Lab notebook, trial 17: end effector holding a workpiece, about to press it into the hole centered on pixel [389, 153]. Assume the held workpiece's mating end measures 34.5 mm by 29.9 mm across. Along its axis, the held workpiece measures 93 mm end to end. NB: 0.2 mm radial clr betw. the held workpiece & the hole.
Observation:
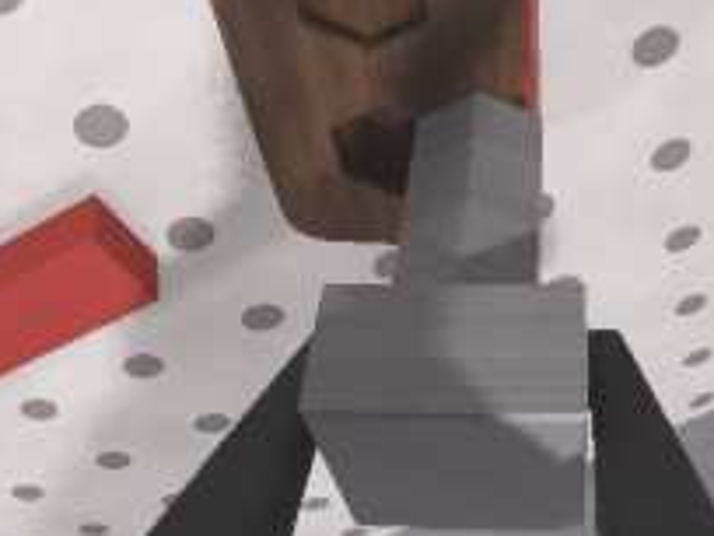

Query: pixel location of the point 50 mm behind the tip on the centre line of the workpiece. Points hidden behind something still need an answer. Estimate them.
(468, 299)
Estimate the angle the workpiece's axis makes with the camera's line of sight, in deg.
42 degrees
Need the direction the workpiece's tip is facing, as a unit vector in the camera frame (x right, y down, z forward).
[0.01, -0.75, 0.66]
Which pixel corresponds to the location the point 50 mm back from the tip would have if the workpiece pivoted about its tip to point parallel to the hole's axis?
(453, 304)
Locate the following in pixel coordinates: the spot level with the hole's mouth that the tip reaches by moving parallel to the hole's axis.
(483, 131)
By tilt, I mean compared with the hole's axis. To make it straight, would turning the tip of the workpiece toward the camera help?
Yes
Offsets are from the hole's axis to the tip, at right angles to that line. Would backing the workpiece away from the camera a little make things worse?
No
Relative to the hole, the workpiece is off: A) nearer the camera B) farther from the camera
A
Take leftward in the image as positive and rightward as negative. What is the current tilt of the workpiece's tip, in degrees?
3°
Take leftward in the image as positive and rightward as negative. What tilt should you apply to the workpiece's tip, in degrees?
-3°
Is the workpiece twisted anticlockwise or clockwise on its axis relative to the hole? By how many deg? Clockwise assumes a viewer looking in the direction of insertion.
0 degrees
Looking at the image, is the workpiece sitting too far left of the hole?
No
